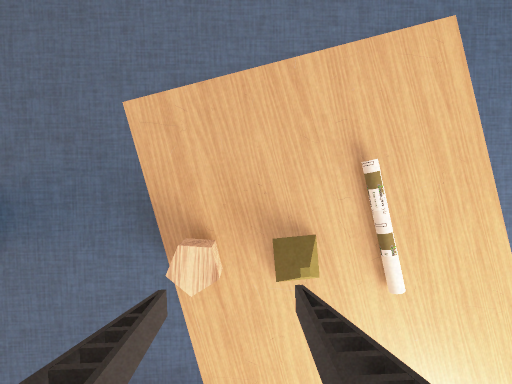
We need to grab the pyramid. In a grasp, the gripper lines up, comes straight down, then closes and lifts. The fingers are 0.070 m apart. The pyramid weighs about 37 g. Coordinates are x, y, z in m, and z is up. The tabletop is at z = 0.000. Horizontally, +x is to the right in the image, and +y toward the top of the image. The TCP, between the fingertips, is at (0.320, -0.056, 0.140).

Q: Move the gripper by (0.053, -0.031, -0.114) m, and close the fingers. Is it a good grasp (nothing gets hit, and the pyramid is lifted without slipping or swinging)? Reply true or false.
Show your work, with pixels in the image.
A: Open fingertips: (257, 281) and (328, 279)
Their height above the table: 0.026 m
Way in: clear.
The fingers overlap it by 0.014 m from their tips.
Width at the pads: 0.024 m
Once gripped, the pads press on it about 25° from head-on.
Weight: about 37 g
Center of mass: (298, 262), 0.010 m horizontally from the middle of where it's gripped
The pads can hold that.
Answer: true

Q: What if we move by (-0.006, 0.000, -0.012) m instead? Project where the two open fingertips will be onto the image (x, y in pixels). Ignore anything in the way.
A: (163, 293) and (281, 289)

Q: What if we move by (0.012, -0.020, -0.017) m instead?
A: (195, 321) and (309, 317)

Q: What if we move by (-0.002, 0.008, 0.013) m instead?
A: (155, 297) and (296, 292)

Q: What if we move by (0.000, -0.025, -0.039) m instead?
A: (183, 313) and (285, 309)

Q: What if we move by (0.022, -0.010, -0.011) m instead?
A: (210, 311) and (328, 306)

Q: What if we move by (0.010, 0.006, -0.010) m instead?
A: (189, 285) and (309, 281)
